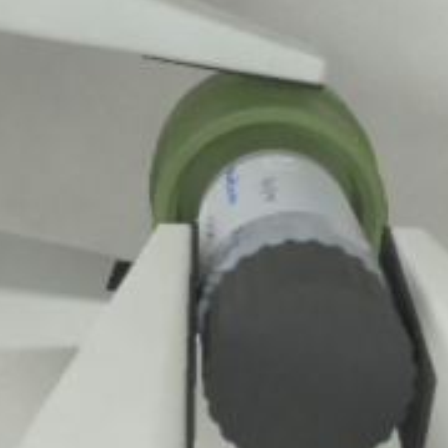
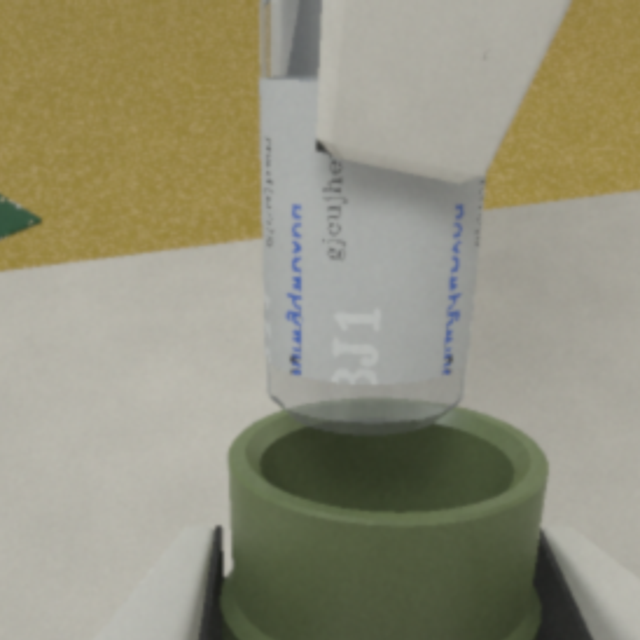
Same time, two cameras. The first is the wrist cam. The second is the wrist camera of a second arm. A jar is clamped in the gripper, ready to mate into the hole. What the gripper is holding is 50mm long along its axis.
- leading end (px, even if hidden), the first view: x=272, y=218
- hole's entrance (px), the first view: x=270, y=225
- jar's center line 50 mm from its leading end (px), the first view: x=308, y=379
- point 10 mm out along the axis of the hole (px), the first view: x=274, y=247
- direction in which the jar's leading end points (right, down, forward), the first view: [0.00, -0.35, 0.94]
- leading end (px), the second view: x=364, y=405
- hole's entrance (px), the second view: x=386, y=449
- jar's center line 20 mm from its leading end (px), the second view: x=371, y=205
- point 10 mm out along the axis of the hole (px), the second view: x=391, y=360
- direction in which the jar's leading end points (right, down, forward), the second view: [0.00, 0.87, 0.49]
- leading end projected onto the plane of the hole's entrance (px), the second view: x=362, y=451
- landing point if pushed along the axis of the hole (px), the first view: x=269, y=207
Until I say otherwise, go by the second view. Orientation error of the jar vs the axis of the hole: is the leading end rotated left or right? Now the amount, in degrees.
0°
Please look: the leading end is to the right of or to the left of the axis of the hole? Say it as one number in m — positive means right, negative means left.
-0.0026
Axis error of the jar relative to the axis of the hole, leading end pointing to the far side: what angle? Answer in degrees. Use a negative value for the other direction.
0
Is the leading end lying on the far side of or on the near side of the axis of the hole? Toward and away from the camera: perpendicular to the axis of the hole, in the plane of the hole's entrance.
near side
